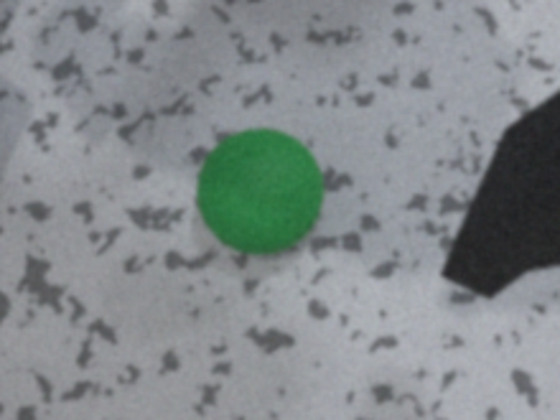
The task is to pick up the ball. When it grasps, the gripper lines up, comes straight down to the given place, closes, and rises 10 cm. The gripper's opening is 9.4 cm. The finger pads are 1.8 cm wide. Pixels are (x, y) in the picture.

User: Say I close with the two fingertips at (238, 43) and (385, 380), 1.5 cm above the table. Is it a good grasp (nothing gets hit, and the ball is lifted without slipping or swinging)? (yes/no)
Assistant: yes
